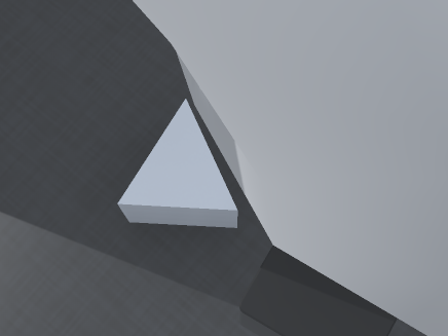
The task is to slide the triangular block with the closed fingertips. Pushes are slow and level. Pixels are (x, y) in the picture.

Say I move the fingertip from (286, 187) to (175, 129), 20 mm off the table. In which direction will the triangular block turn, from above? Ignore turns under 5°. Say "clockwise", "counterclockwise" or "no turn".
counterclockwise
